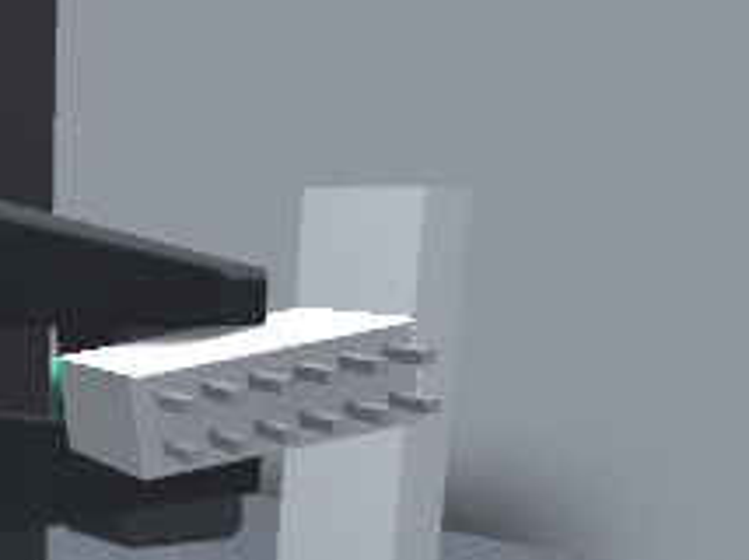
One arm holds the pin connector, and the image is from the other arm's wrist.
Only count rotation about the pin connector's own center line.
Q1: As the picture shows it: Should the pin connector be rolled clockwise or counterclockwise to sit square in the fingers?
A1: Clockwise

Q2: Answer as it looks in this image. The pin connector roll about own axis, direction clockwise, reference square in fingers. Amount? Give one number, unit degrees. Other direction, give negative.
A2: -11

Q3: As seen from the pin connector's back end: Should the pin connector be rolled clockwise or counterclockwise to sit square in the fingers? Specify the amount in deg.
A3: Counterclockwise, 11 deg
